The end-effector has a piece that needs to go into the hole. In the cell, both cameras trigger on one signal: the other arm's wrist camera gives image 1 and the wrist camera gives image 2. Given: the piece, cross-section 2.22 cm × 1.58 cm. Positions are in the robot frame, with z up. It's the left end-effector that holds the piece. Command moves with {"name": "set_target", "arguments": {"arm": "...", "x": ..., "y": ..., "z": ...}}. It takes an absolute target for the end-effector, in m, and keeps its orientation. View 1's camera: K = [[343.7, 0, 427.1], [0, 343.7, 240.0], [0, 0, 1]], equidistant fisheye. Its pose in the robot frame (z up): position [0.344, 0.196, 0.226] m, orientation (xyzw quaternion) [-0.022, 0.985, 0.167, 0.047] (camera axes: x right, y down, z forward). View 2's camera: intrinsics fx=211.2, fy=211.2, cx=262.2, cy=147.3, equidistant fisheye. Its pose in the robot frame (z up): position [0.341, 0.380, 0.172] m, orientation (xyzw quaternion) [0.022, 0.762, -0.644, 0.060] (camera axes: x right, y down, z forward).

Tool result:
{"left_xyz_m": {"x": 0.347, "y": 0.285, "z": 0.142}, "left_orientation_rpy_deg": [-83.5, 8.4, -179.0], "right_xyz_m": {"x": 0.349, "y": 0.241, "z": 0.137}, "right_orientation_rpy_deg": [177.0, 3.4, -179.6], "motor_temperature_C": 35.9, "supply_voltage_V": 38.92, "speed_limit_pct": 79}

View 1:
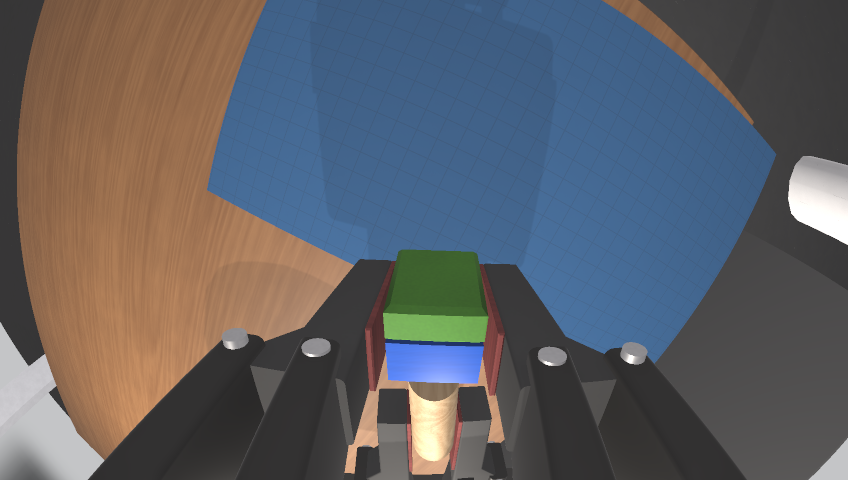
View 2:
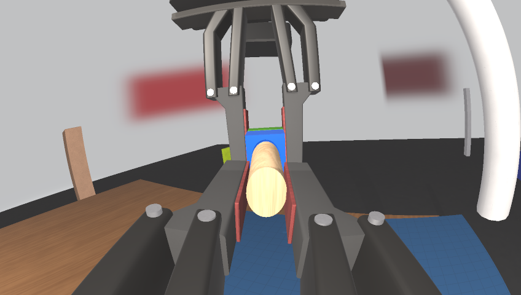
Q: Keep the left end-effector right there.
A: {"name": "set_target", "arguments": {"arm": "left", "x": 0.347, "y": 0.285, "z": 0.142}}

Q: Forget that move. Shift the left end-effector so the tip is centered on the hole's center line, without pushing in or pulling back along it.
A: {"name": "set_target", "arguments": {"arm": "left", "x": 0.347, "y": 0.285, "z": 0.140}}
